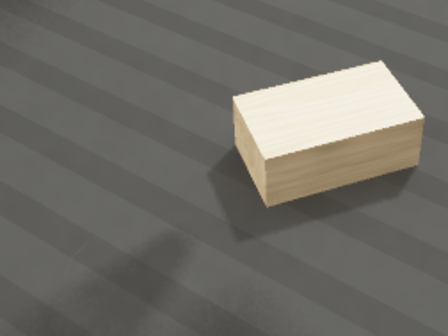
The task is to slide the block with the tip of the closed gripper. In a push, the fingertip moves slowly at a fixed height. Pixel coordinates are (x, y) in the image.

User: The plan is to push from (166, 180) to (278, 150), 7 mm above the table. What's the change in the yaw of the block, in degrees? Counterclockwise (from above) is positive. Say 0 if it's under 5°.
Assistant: 0
